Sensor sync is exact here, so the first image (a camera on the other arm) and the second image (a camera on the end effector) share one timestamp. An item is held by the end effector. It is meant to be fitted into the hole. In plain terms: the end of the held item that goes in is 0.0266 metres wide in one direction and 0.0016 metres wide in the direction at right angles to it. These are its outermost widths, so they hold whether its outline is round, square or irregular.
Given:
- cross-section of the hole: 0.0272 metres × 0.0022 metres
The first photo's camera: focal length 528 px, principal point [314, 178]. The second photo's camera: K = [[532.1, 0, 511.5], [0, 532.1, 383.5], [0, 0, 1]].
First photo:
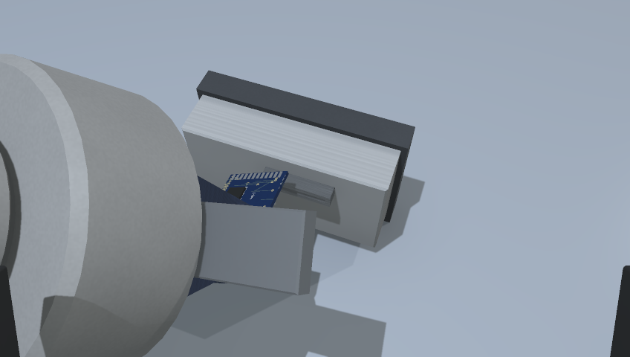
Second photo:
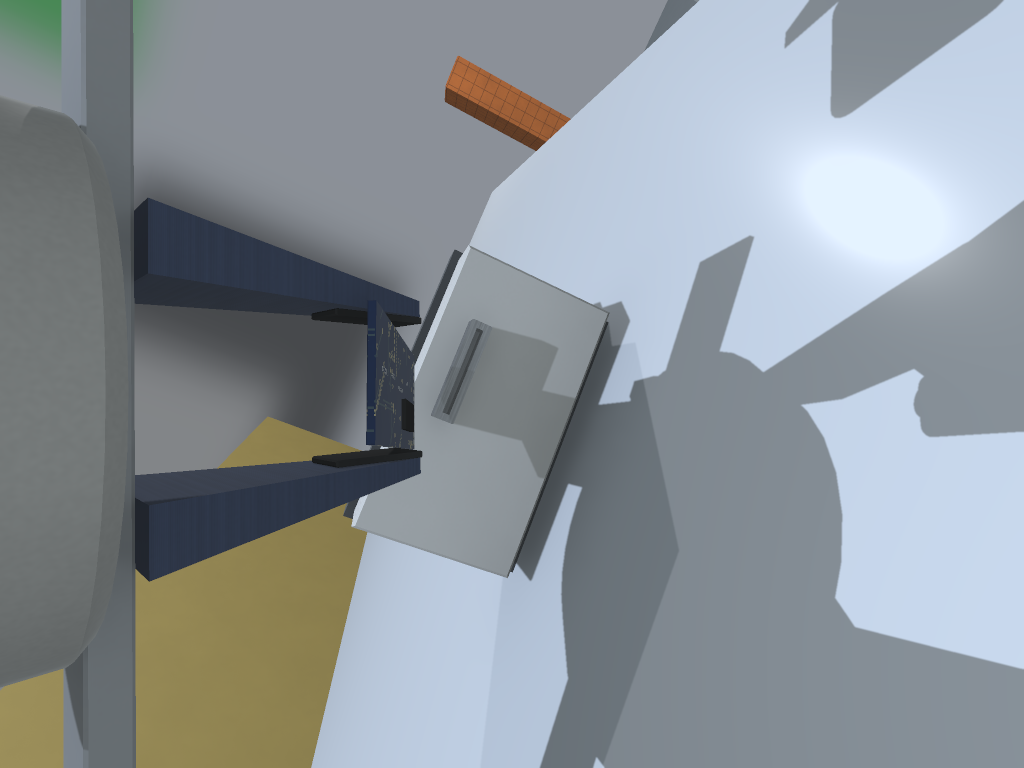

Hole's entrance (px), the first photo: [294, 192]
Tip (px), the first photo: [259, 173]
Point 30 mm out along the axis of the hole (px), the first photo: [267, 252]
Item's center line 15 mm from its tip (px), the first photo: [245, 198]
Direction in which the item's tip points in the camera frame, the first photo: [0.28, -0.65, 0.71]
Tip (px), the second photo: [411, 402]
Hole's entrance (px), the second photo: [463, 371]
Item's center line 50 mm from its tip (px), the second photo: [377, 376]
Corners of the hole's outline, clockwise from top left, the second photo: [476, 327], [483, 330], [449, 415], [442, 412]
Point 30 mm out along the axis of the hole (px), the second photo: [482, 368]
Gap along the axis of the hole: 3 mm
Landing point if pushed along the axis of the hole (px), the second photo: [411, 402]
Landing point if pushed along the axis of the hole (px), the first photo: [262, 168]
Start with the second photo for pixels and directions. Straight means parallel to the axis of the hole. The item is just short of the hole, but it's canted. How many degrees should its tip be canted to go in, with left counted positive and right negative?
+11°
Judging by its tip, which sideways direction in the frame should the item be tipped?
Left
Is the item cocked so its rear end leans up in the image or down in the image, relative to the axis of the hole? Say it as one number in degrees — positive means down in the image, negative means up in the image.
-8
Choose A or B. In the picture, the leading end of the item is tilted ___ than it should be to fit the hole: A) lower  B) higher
A
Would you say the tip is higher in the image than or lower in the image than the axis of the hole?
Lower
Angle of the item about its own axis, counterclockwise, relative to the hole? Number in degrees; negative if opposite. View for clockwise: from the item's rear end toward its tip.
+23
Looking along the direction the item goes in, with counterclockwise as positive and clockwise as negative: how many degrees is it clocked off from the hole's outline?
23°
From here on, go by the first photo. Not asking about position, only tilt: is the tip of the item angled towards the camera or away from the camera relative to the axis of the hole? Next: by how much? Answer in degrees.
Away, 13°
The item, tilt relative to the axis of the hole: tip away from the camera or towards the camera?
Away
